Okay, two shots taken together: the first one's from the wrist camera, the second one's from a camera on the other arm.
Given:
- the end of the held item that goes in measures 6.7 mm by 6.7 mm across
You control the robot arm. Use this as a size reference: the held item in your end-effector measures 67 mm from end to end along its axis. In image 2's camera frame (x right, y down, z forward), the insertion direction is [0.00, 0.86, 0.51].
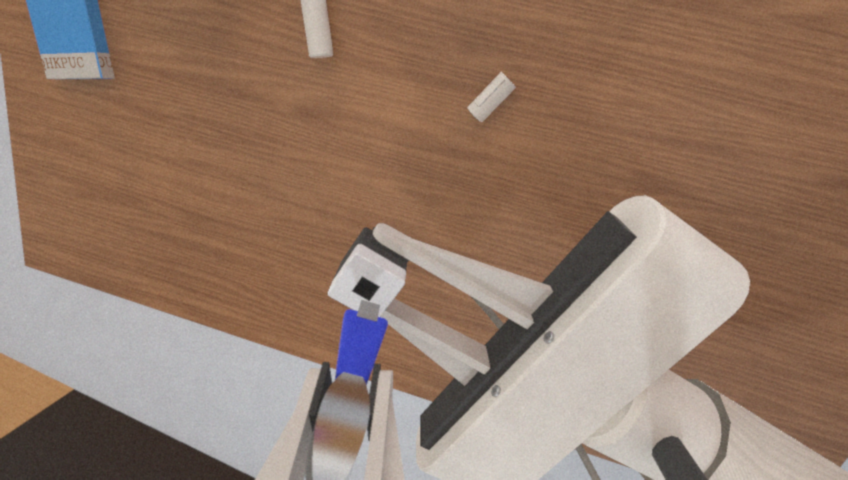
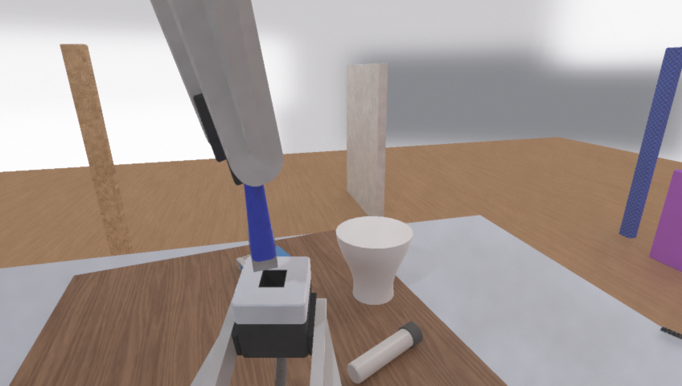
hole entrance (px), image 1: (365, 288)
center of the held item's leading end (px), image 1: (368, 309)
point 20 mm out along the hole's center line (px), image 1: (356, 322)
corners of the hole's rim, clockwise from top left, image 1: (362, 276), (380, 286), (369, 301), (351, 291)
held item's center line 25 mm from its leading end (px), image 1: (356, 358)
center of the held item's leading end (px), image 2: (264, 262)
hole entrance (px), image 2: (273, 278)
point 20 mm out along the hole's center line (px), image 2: (266, 224)
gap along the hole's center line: 9 mm
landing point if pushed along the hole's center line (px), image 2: (268, 286)
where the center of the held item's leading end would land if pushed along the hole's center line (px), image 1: (372, 295)
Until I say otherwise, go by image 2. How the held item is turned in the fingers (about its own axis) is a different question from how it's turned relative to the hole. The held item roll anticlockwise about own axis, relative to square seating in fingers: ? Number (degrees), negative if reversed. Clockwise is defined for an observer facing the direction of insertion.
-16
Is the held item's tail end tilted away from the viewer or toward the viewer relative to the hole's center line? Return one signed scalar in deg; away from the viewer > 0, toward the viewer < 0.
0
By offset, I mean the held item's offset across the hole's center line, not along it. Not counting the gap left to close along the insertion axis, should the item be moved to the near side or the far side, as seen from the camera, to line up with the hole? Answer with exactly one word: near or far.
far
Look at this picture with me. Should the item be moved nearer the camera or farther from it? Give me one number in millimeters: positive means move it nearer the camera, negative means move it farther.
-3 mm
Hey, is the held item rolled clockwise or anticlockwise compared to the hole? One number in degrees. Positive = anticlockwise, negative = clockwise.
+16
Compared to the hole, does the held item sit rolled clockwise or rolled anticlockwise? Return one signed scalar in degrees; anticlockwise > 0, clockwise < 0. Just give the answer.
+16
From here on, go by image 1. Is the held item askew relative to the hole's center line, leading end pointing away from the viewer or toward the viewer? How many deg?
0 deg
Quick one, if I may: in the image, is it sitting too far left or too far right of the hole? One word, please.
right
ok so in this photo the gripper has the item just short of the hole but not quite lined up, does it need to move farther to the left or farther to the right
farther to the left
